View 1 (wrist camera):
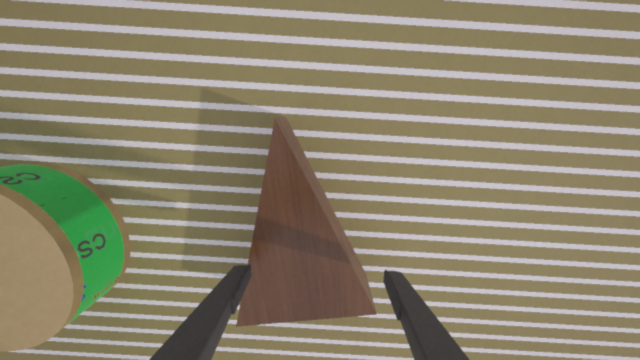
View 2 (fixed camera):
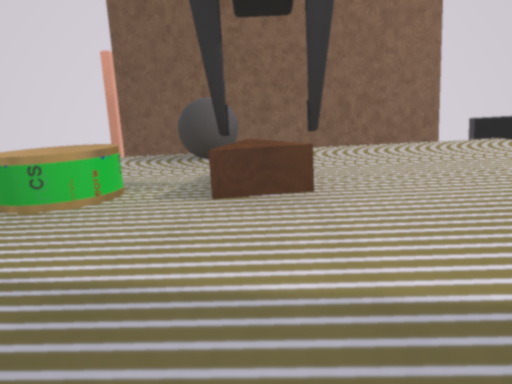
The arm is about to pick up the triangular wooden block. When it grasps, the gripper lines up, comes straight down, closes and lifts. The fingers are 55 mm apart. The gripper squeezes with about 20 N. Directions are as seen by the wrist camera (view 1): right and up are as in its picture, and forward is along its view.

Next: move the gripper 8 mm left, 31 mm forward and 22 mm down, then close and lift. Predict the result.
A finger hits the triangular wooden block on the way in.

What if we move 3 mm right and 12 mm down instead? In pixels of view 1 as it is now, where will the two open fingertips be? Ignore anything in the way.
[258, 298] and [390, 303]

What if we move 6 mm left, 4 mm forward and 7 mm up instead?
[239, 251] and [367, 256]
